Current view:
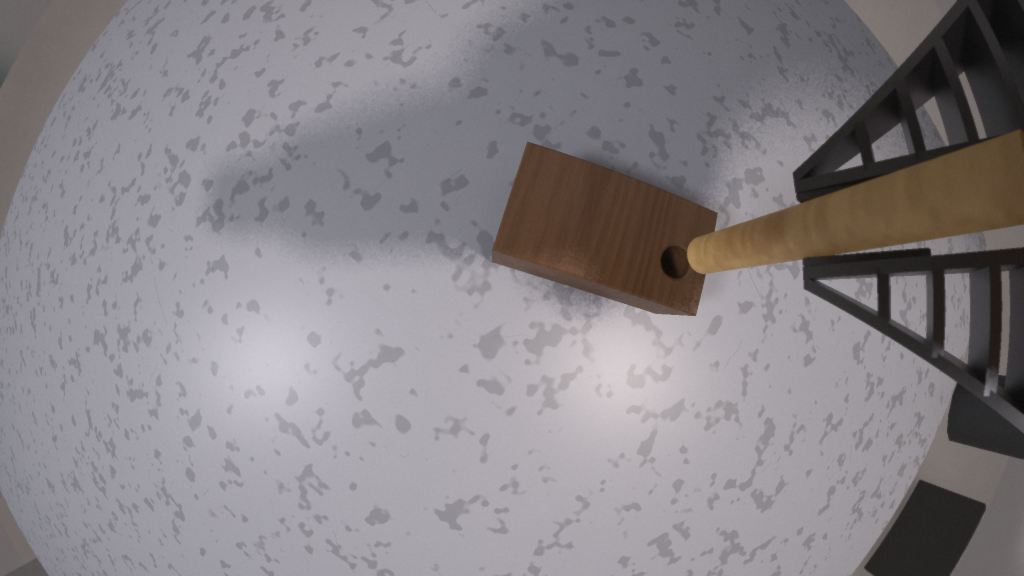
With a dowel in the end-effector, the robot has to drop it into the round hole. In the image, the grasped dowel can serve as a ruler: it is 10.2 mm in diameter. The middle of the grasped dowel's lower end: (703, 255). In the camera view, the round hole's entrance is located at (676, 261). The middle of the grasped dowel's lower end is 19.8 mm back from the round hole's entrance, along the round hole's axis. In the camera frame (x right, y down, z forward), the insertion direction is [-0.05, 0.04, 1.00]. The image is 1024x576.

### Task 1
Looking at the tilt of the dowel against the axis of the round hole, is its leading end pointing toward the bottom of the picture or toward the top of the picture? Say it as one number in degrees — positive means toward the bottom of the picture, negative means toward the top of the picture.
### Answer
0

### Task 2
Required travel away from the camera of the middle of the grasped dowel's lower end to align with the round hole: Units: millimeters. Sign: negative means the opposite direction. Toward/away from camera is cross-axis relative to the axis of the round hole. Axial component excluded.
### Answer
2.0

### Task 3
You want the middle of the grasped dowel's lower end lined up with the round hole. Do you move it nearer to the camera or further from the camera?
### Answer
further
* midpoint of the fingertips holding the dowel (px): (804, 232)
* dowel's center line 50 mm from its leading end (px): (847, 221)
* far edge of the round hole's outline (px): (690, 258)
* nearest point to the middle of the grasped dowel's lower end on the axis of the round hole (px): (708, 254)
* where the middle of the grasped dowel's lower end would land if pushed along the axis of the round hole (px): (671, 262)
